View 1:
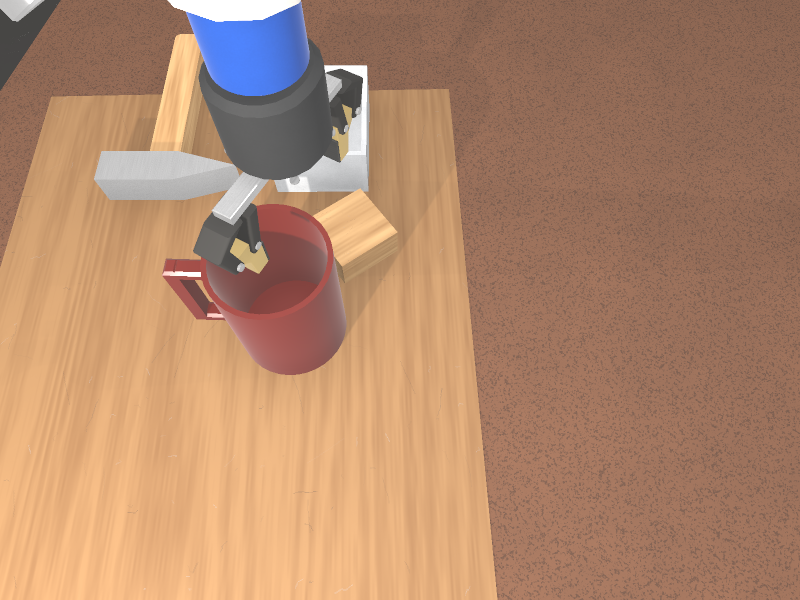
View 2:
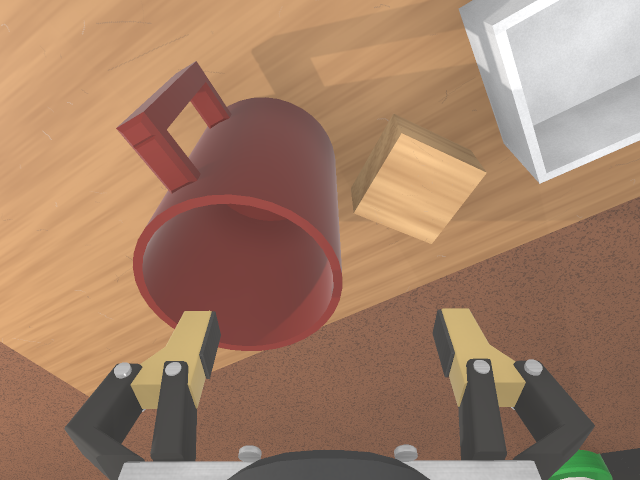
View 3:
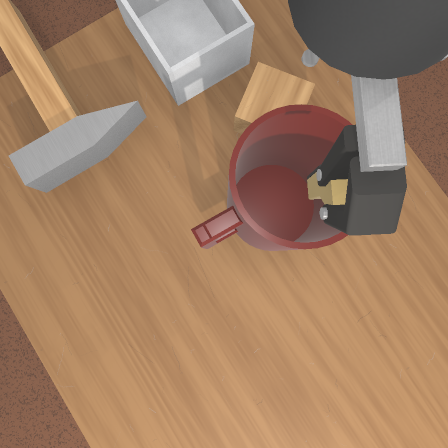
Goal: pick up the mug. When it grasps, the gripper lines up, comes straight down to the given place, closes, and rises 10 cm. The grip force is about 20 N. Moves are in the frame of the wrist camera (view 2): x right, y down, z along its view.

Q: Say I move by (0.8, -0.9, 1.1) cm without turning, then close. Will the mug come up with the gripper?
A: No

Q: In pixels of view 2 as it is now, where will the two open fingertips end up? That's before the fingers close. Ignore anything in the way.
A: (245, 295) and (446, 293)

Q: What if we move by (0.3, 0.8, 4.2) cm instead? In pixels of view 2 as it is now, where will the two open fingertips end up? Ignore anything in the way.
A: (247, 321) and (415, 319)

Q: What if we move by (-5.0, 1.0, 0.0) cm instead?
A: (78, 350) and (293, 348)

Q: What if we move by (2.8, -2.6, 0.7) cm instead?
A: (298, 249) and (504, 247)
